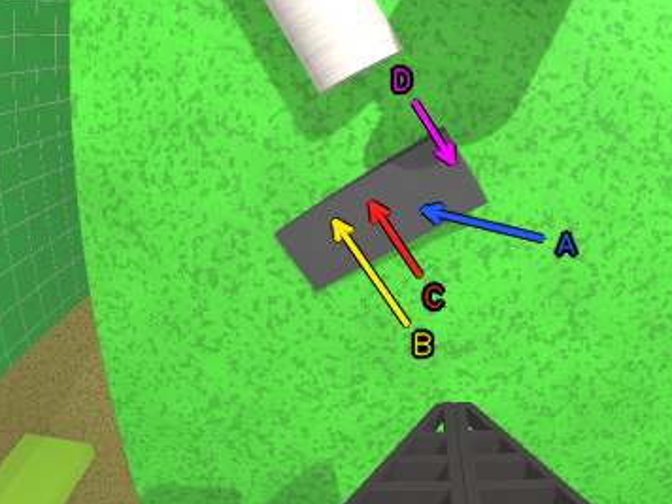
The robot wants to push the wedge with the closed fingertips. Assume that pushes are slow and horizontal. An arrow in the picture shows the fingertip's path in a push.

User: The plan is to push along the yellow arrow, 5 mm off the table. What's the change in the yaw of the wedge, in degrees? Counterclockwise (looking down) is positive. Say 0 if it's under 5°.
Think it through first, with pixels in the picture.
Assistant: The push goes from (406, 323) to (335, 222).
In the picture, it goes mostly up.
The center of mass is at (397, 200).
The push's line passes left of the center of mass.
Pushing up, left of the center of mass, turns it clockwise.
Answer: -28
